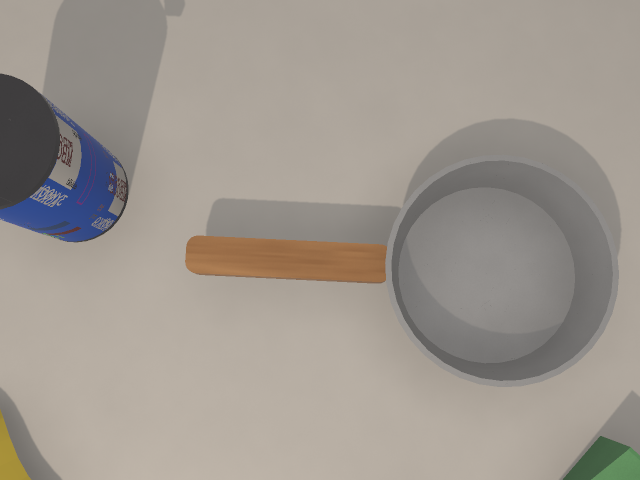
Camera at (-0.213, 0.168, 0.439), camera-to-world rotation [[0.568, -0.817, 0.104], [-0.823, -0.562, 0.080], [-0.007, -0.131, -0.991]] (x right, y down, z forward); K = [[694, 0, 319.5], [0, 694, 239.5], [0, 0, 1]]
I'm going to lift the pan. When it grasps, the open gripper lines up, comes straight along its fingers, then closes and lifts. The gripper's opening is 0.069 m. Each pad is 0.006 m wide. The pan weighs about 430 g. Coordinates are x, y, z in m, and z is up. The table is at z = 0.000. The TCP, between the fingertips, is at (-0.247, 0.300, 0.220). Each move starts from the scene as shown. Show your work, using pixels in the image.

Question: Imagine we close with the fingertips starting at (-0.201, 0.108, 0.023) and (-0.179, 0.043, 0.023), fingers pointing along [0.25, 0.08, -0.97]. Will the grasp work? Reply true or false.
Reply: Open fingertips: (419, 371) and (533, 406)
Their height above the table: 0.023 m
Way in: clear.
Between the pads: nothing. They close 0.004 m to the side of it.
Answer: false

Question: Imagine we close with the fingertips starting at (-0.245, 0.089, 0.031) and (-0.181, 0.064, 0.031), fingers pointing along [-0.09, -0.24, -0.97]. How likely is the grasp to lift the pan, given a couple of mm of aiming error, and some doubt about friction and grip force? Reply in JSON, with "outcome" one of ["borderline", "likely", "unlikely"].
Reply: Open fingertips: (405, 457) and (504, 388)
Their height above the table: 0.031 m
Way in: a finger hits the pan at (503, 379).
Answer: {"outcome": "unlikely"}
